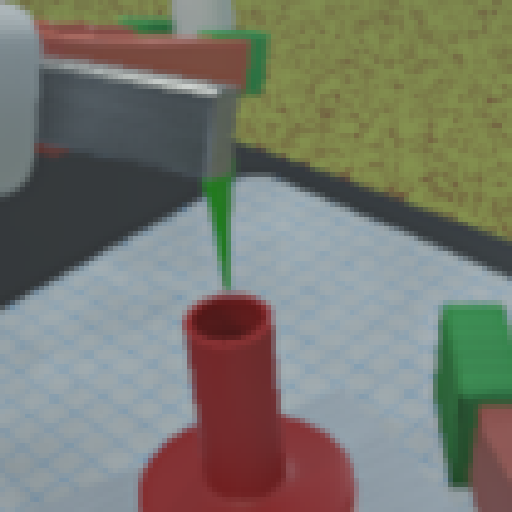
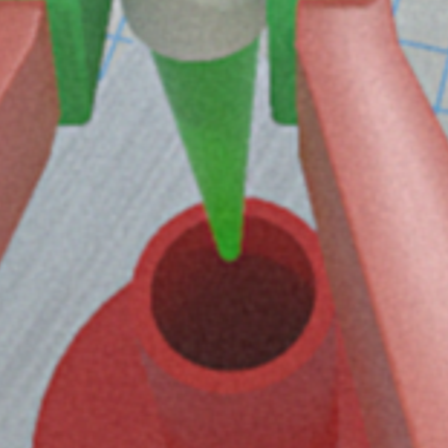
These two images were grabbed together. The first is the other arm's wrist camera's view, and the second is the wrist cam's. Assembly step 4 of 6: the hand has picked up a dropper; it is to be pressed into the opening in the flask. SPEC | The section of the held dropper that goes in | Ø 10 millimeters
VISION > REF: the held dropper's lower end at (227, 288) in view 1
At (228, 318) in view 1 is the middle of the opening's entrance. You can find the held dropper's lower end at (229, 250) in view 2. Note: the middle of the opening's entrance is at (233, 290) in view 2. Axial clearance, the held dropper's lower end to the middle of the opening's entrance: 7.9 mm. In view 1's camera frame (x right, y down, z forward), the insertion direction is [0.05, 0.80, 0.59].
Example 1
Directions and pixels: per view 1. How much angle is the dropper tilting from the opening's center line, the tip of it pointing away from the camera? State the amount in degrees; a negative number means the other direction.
0
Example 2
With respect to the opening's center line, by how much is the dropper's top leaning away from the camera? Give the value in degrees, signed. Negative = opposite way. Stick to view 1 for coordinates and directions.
0
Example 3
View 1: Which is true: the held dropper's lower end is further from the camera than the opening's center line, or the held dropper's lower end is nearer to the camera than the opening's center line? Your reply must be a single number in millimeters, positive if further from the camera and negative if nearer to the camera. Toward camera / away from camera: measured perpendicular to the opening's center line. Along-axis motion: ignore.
1.0
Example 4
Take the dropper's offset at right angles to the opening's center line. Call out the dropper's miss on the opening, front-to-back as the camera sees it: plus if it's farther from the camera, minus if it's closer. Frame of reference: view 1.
+1.0 mm
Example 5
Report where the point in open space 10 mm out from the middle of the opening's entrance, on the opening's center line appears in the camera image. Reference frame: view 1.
(224, 283)
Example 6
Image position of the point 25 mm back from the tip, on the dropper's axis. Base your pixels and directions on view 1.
(219, 195)
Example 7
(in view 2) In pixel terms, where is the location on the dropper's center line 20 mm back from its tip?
(219, 163)
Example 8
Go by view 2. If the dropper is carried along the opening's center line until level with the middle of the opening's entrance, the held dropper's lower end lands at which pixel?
(233, 280)
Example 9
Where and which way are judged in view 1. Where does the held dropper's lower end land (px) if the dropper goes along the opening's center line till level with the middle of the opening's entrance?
(230, 316)
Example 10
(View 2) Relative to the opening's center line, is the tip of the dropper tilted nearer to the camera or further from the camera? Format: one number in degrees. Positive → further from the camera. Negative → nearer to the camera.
0
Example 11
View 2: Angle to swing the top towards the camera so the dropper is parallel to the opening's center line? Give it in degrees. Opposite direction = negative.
0
